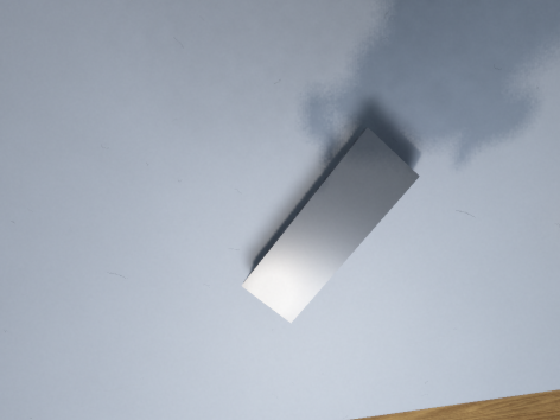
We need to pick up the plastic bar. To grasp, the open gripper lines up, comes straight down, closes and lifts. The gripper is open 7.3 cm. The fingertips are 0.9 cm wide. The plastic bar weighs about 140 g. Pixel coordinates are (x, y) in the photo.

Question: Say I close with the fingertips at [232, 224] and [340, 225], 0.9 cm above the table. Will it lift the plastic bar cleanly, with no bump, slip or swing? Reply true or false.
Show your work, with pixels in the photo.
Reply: Way in: a finger hits the plastic bar at [341, 224].
Answer: false
